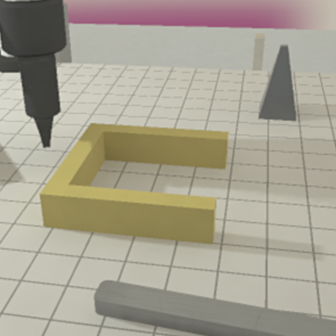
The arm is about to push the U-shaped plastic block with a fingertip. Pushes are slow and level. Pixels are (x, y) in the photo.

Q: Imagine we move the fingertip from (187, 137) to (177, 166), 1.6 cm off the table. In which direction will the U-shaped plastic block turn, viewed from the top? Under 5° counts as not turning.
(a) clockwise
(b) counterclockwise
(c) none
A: a

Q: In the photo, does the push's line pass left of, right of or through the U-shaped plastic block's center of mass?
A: Right of it

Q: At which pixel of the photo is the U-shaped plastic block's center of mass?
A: (125, 174)
